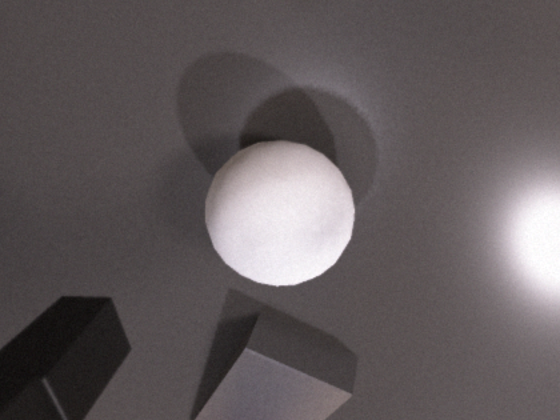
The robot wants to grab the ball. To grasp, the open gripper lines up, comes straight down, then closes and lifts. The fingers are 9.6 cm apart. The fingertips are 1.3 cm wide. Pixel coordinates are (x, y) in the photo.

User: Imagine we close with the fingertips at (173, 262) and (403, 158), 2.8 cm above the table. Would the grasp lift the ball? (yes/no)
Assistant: yes
